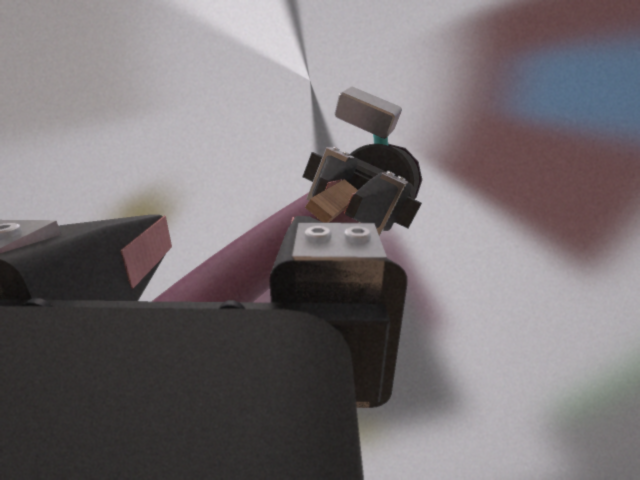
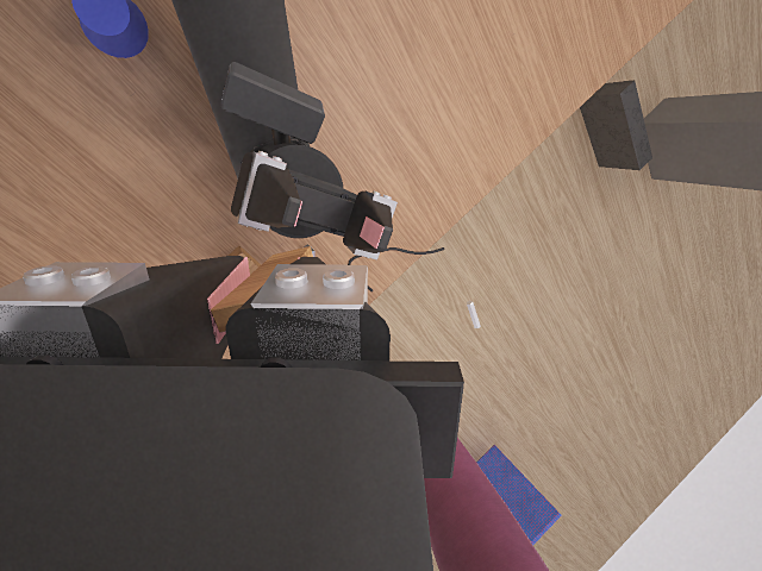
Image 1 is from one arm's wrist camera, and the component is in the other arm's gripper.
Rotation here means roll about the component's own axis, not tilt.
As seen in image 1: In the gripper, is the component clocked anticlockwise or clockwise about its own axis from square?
clockwise

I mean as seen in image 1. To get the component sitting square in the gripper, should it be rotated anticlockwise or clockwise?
anticlockwise
